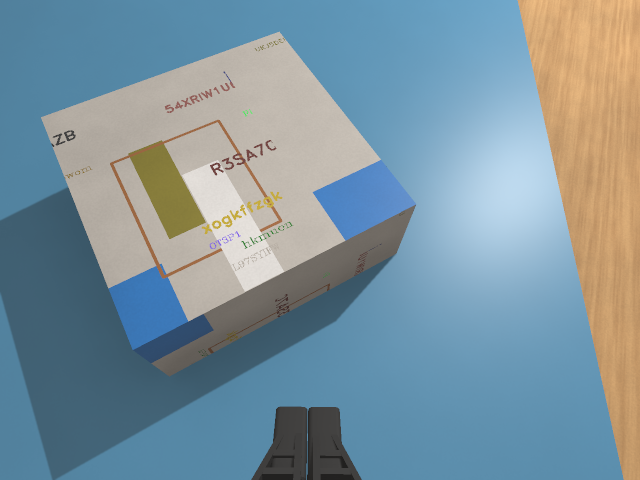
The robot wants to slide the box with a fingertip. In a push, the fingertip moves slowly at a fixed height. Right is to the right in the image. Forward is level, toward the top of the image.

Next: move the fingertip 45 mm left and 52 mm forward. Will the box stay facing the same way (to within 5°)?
No

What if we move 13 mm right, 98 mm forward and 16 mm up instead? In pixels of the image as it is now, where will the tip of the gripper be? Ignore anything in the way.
(344, 146)
